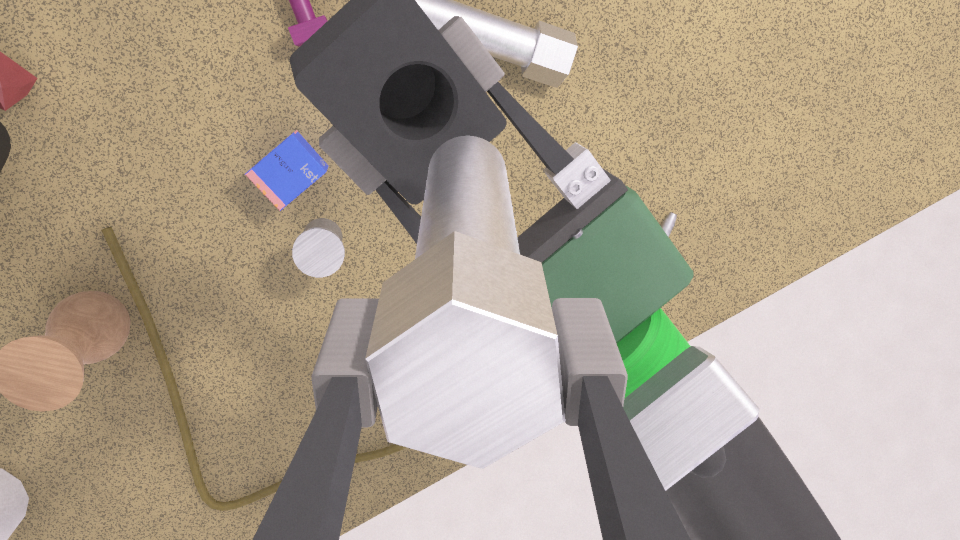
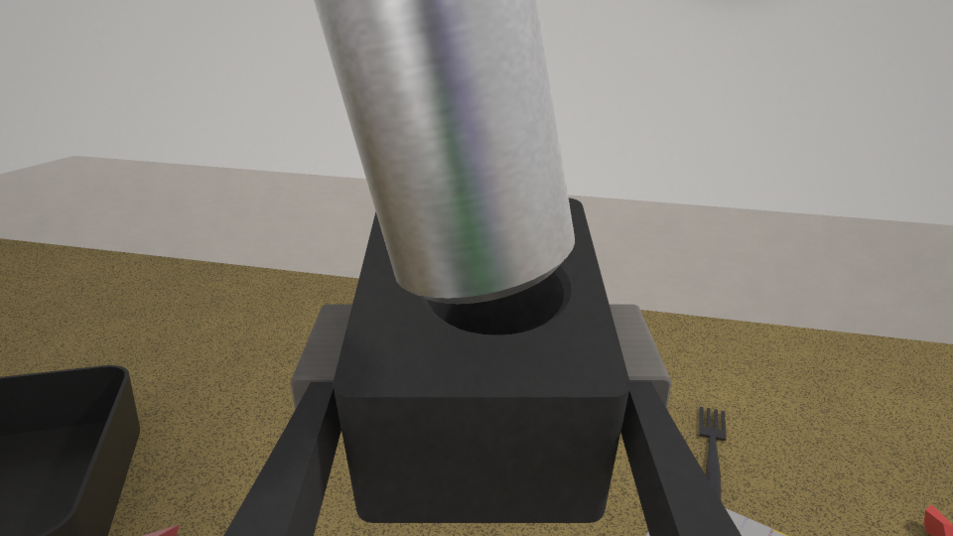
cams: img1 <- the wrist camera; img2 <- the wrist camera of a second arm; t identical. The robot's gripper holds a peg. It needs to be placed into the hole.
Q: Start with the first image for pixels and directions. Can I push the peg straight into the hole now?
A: No. Swing the peg's back end 16.2 degrees to the right, pivoting on its tip. Move the peg 11.2 mm to the left and 17.9 mm toward the top of the picture. Then push it straight in.
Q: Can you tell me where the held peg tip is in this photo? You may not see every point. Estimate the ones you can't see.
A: [467, 171]
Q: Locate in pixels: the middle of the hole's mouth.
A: [418, 104]
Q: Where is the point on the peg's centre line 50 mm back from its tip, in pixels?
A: [467, 238]
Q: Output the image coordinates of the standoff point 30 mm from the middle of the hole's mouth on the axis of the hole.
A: [440, 130]
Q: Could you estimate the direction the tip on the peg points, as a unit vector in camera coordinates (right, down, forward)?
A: [-0.02, -0.48, 0.88]
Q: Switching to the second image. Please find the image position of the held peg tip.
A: [486, 265]
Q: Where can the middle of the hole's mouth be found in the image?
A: [495, 284]
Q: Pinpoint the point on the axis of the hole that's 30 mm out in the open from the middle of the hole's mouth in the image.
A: [498, 130]
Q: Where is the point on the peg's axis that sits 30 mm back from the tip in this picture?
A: [436, 42]
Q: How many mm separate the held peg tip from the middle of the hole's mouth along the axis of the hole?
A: 19.2 mm
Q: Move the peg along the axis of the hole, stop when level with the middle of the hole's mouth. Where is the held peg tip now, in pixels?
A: [485, 365]
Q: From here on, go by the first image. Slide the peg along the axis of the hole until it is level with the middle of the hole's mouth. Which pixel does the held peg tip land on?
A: [451, 152]
